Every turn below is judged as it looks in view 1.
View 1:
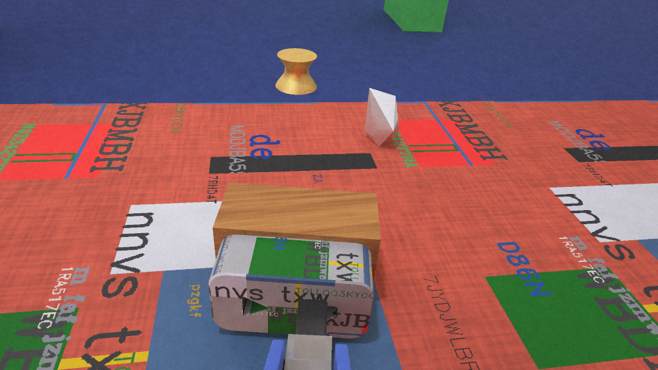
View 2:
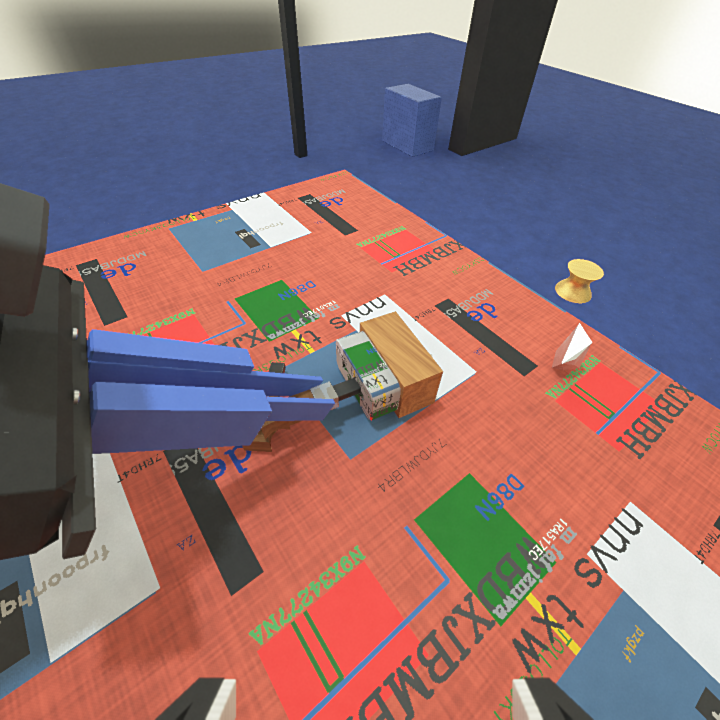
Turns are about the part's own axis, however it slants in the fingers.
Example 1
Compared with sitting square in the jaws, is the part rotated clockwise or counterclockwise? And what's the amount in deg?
Counterclockwise, 2 deg
